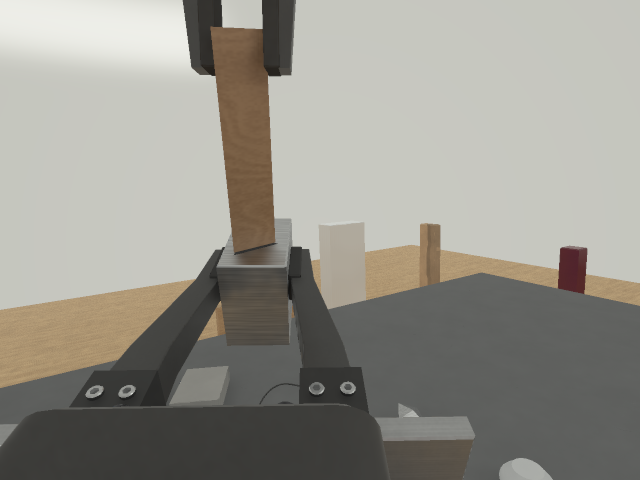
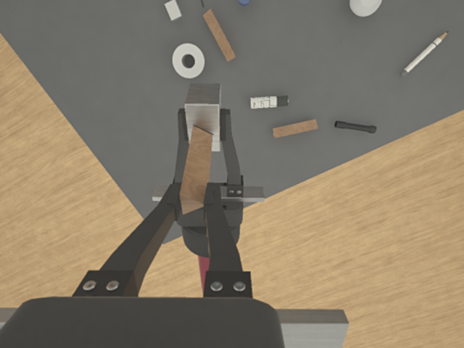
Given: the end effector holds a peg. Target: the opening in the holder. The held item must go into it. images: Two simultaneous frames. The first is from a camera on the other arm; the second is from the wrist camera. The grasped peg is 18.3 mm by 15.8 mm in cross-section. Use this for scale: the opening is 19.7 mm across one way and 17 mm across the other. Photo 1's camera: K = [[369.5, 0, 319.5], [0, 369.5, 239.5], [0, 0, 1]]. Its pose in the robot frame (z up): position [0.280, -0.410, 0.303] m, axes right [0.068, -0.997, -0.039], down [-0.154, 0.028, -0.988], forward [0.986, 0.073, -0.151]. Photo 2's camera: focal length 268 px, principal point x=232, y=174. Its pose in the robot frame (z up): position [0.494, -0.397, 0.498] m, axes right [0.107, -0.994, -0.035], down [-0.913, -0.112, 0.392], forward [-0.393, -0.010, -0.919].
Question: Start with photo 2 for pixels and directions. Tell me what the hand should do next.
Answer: It's lined up and straight, so guide it straight in.
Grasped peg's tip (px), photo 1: x=250, y=242
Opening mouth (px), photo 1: x=251, y=243
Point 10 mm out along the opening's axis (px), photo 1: x=249, y=222
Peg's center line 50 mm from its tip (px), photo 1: x=240, y=119
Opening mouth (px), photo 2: x=200, y=134
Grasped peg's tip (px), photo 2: x=200, y=135
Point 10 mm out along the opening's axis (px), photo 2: x=199, y=141
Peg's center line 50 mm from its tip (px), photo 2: x=194, y=174
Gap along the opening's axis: 0.8 mm
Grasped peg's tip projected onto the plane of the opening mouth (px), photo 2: x=200, y=134
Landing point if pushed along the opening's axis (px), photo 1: x=250, y=243
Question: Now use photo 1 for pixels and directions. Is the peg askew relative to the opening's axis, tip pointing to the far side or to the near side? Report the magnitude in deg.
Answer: 0°
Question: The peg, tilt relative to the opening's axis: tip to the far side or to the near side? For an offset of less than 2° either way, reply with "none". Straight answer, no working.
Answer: none
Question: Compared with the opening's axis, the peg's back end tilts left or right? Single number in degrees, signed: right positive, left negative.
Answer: 0
